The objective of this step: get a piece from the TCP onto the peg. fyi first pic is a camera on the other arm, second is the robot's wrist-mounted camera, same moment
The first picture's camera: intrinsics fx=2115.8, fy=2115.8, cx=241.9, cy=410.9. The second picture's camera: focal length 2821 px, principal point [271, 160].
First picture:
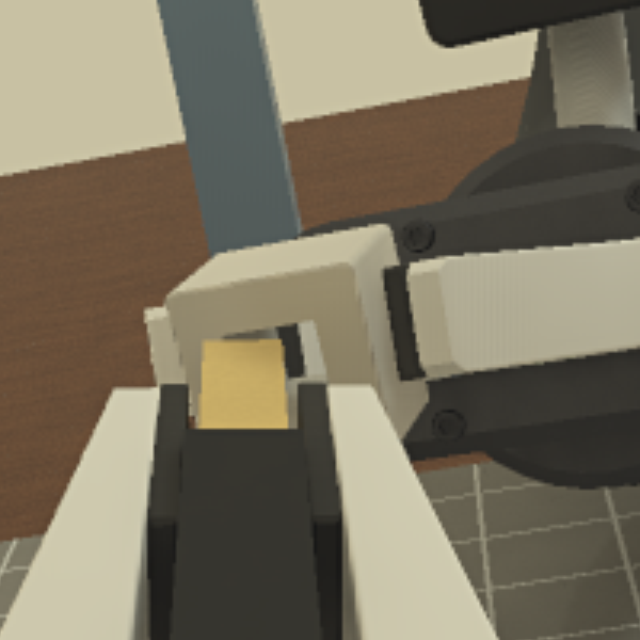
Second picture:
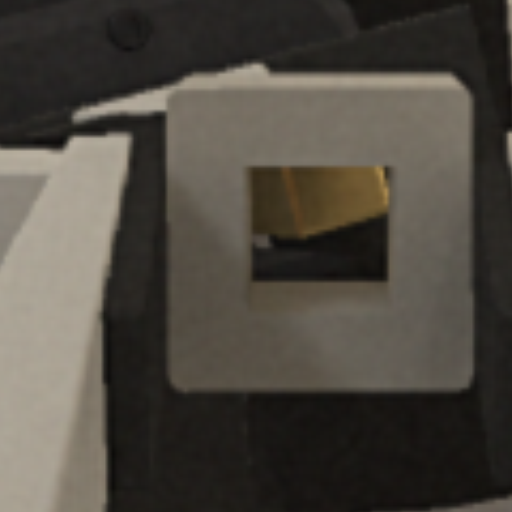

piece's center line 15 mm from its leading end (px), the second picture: [319, 239]

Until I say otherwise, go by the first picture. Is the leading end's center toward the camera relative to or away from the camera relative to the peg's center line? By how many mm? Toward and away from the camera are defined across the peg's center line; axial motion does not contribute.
away, 1.8 mm
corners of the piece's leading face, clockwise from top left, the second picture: [178, 75], [459, 73], [460, 352], [181, 353]

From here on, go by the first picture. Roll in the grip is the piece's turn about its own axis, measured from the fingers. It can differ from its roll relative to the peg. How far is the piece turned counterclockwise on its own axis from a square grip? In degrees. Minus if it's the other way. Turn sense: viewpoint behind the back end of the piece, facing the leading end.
0
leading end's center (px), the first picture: [278, 374]
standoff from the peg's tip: 5.5 mm
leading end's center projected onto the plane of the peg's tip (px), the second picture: [297, 212]
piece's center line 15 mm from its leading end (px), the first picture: [319, 330]
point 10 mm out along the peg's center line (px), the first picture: [242, 342]

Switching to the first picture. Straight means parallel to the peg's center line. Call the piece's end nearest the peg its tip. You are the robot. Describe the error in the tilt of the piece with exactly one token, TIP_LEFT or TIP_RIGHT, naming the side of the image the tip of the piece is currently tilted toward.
TIP_LEFT

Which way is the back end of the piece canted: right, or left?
It's canted right.
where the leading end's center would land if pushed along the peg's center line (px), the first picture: [280, 393]

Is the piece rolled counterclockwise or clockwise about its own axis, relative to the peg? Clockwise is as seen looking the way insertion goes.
clockwise
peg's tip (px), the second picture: [336, 175]
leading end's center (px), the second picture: [319, 214]
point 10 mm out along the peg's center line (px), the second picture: [379, 176]
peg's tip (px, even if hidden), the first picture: [243, 375]

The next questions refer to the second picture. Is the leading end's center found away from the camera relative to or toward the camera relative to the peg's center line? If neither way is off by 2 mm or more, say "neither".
toward
